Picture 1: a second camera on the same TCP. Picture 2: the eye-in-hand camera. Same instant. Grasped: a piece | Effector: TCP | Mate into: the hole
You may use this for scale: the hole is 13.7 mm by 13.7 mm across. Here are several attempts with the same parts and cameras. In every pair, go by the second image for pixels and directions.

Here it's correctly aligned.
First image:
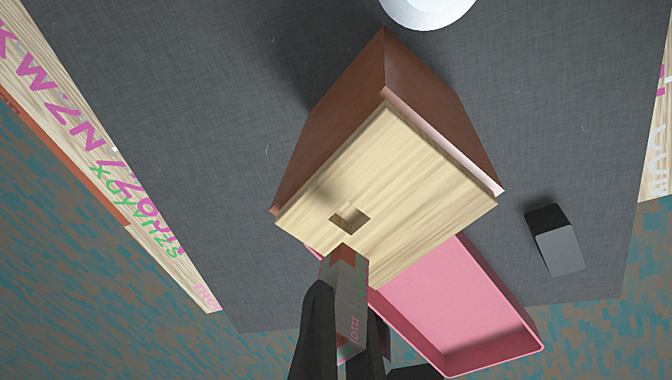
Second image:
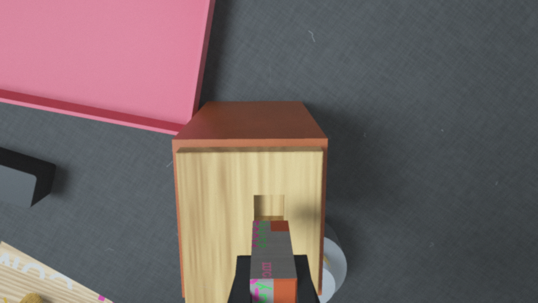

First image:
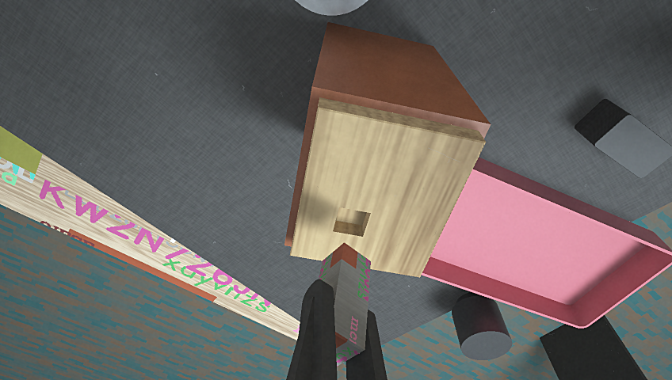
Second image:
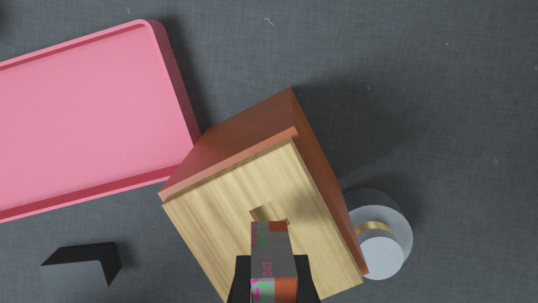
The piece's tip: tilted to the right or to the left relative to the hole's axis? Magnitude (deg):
5 degrees left
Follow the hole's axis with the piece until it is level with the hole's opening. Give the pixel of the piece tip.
[270, 212]
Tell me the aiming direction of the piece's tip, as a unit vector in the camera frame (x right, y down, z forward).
[-0.05, -0.24, 0.97]
